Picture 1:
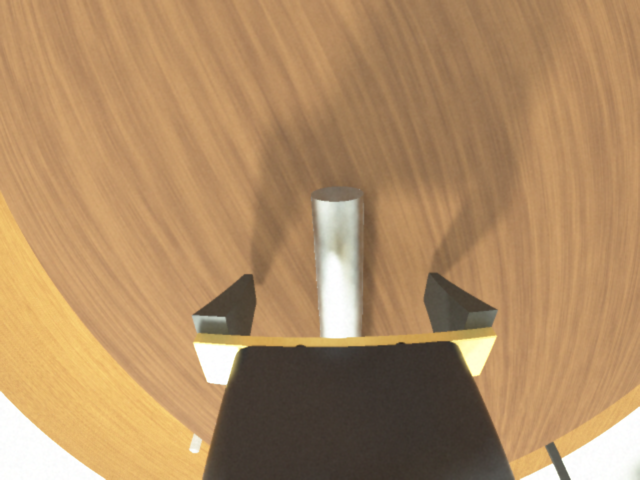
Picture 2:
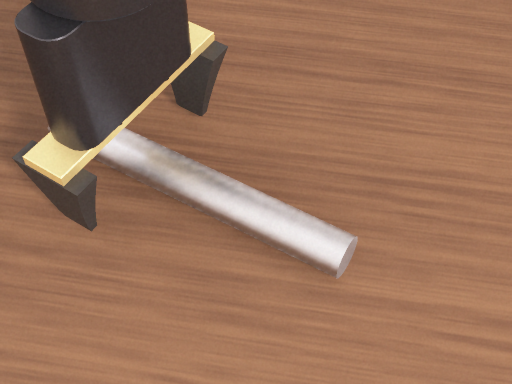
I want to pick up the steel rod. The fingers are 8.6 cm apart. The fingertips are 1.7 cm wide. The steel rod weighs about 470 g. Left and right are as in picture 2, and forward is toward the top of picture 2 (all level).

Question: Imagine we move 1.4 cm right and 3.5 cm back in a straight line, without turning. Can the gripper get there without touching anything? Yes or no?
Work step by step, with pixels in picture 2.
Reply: Path of the gripper's tip: [139, 161] to [162, 216]
Height above the table: 0.6 cm to 0.6 cm
Nothing is in the way.
Answer: Yes
